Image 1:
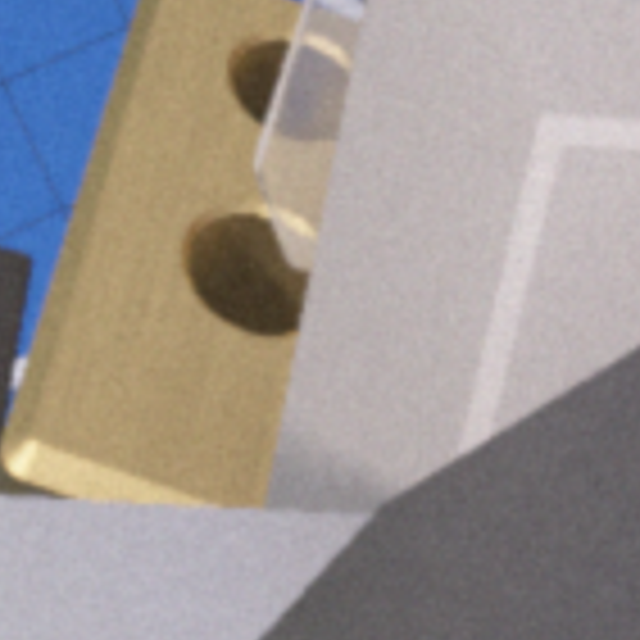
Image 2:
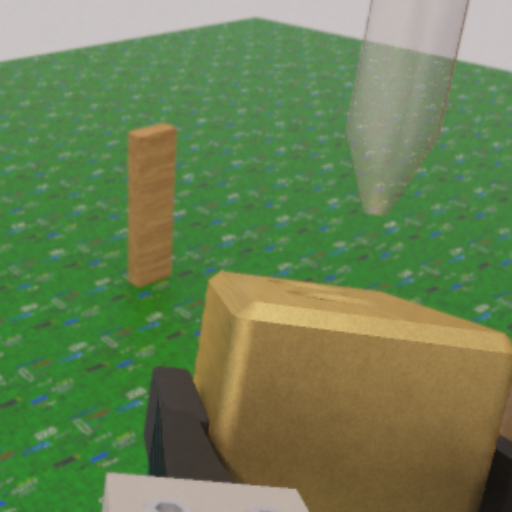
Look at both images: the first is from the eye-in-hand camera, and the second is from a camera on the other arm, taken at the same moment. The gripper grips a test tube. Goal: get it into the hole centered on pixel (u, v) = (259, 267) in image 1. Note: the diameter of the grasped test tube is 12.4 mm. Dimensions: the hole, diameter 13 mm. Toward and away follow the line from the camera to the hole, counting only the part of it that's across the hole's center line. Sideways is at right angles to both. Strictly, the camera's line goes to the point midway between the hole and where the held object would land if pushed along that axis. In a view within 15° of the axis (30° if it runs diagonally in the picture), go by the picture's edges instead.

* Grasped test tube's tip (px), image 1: (302, 253)
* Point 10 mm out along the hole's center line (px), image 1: (285, 197)
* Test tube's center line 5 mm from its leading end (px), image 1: (315, 219)
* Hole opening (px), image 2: (332, 297)
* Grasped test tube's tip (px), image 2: (375, 214)
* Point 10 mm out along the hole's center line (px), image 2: (344, 234)
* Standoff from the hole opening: 13.2 mm
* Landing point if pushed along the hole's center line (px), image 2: (356, 305)
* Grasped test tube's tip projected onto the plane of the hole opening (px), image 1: (266, 347)
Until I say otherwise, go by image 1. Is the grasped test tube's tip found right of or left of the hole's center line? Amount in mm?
Right, 3.0 mm
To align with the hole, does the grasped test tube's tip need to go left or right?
Left
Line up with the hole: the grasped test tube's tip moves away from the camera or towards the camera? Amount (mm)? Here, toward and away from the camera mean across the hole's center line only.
Away, 7.7 mm
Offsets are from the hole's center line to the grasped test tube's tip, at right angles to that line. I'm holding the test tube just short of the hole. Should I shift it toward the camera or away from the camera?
I should shift it away from the camera.
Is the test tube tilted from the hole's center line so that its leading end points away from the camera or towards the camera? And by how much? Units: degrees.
Away, 5°
